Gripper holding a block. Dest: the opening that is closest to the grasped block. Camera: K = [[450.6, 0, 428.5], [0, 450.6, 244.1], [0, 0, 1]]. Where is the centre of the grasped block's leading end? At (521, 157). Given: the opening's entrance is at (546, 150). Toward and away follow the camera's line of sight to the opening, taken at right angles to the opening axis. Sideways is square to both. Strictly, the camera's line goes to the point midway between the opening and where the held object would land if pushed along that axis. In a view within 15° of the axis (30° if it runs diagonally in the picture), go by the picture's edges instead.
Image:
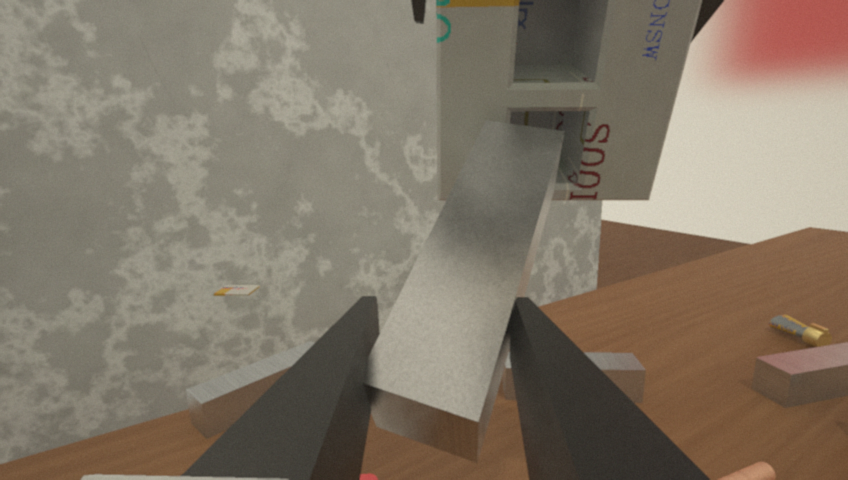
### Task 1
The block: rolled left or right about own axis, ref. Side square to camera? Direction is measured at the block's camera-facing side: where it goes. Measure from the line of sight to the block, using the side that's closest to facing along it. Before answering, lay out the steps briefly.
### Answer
Across its leading end, its midline runs from (485, 151) to (558, 163)
Square to the camera, that would run from (486, 145) to (556, 169)
So it's rolled about 12° left
Final answer: Left

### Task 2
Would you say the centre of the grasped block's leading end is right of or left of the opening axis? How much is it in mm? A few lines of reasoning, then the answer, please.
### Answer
Leading end at (521, 157), opening at (546, 150)
Gap along the axis ≈ 5.8 mm
Pushed straight in, it lands at (517, 149)
Its miss has a component of 25.3 px left
Scale that way ≈ 4.03 px/mm
Offset = 25.3 / 4.03 = 6.3 mm
Final answer: 6.3 mm left

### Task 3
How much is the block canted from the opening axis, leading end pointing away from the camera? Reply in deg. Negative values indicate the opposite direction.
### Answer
-6

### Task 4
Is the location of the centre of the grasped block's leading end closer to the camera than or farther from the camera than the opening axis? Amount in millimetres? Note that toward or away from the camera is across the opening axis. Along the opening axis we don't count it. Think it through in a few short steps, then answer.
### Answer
Leading end at (521, 157), opening at (546, 150)
Gap along the axis ≈ 5.8 mm
Pushed straight in, it lands at (517, 149)
Its miss has a component of 13.9 px closer to the camera
Scale that way ≈ 3.59 px/mm
Offset = 13.9 / 3.59 = 3.9 mm
Final answer: 3.9 mm closer

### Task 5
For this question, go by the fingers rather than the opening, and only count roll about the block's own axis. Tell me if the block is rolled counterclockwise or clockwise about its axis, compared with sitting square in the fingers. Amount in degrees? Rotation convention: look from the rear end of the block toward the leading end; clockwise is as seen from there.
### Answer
3 degrees counterclockwise
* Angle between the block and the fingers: 31 degrees
